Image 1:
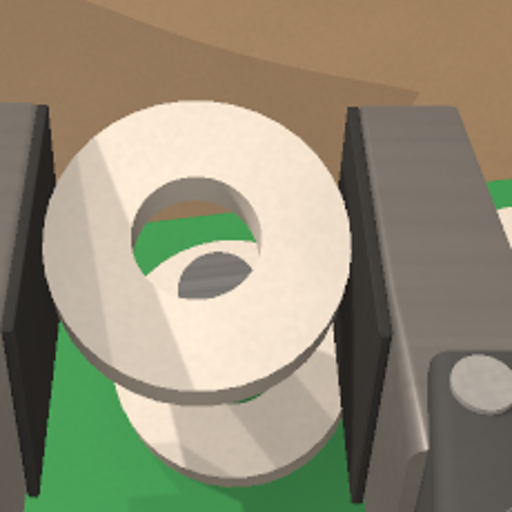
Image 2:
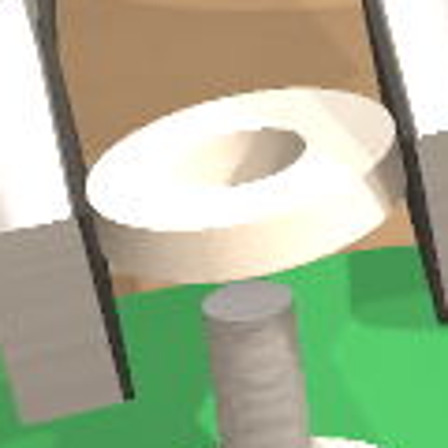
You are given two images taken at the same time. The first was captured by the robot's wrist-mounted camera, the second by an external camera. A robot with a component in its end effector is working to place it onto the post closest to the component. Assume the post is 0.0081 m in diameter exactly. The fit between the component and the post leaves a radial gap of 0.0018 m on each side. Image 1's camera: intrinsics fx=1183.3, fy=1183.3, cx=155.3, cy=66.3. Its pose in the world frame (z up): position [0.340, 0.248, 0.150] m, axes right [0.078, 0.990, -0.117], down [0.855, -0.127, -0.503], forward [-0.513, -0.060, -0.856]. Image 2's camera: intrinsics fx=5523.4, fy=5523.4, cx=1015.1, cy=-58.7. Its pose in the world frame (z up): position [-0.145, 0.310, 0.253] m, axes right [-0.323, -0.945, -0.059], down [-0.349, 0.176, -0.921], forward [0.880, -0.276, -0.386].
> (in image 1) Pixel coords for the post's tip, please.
x=218, y=290
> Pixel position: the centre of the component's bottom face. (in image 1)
x=196, y=258
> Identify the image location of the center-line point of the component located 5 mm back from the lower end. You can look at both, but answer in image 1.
x=196, y=238
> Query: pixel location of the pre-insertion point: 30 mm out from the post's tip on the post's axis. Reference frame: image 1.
x=190, y=158
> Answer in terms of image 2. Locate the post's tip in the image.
x=248, y=300
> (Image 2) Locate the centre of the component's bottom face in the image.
x=253, y=212
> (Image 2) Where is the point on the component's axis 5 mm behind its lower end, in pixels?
x=242, y=162
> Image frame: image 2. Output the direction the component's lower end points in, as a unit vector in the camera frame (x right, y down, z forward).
[0.15, 0.91, 0.39]
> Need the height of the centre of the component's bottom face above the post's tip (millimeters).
8.5 mm
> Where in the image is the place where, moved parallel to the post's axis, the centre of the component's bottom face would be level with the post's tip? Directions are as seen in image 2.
x=264, y=298
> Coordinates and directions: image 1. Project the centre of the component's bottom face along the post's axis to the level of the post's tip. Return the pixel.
x=203, y=289
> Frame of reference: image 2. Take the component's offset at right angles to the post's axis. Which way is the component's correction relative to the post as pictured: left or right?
Left
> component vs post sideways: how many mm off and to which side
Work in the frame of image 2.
1.4 mm, right
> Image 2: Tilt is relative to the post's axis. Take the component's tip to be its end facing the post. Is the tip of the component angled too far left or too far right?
Too far right
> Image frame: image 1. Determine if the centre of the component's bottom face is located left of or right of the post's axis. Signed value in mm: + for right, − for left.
-1.4
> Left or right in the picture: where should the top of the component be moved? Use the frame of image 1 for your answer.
Left
